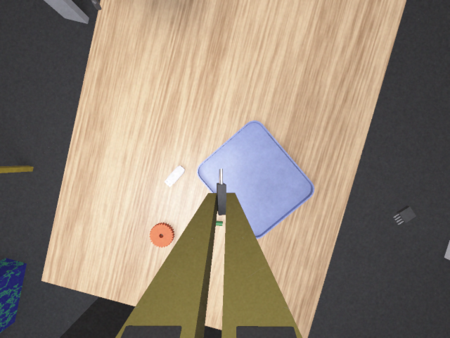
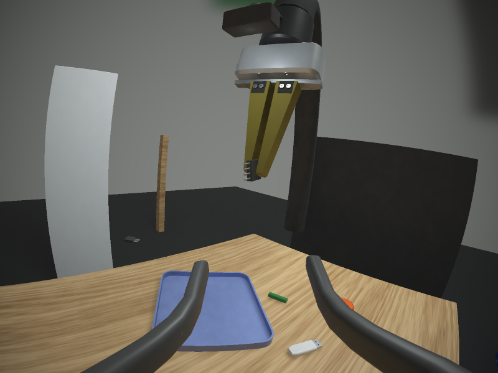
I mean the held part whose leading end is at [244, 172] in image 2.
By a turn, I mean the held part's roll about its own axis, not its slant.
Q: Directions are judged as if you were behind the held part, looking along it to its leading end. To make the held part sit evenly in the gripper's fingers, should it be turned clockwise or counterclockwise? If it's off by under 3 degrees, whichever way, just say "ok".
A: counterclockwise
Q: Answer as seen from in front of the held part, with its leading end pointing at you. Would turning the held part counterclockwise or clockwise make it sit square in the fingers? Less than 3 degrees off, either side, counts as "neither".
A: clockwise
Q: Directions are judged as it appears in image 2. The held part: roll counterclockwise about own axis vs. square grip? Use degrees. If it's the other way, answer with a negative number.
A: 7
